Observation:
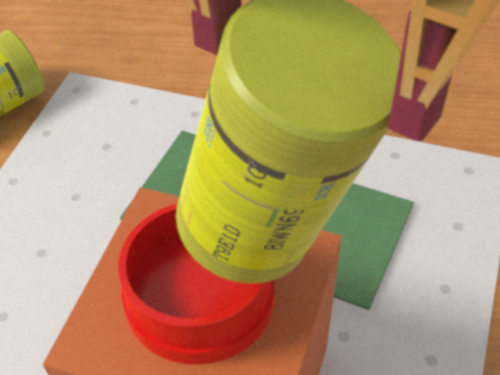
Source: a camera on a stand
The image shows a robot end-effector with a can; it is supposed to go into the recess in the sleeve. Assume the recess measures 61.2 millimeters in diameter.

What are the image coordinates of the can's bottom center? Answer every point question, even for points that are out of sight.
[243, 222]

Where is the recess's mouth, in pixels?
[193, 258]

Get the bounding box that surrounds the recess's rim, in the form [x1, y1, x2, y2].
[125, 206, 262, 318]

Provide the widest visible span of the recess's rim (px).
137 px

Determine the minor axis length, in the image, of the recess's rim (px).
111 px

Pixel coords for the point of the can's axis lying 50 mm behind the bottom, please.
[273, 156]

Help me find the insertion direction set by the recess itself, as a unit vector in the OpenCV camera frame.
[0.06, 0.61, 0.79]

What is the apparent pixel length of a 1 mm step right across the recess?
2.2

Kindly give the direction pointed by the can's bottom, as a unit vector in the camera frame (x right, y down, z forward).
[-0.18, 0.46, 0.87]

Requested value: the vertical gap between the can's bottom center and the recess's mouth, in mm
21.7 mm

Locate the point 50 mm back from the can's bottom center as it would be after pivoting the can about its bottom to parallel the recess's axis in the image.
[239, 137]

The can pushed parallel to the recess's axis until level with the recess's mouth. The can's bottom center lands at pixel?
[245, 252]

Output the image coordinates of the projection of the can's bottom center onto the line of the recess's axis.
[189, 229]

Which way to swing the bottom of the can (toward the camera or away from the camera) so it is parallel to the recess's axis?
toward

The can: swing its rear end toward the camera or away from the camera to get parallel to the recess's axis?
away

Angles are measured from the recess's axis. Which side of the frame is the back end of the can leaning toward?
Right
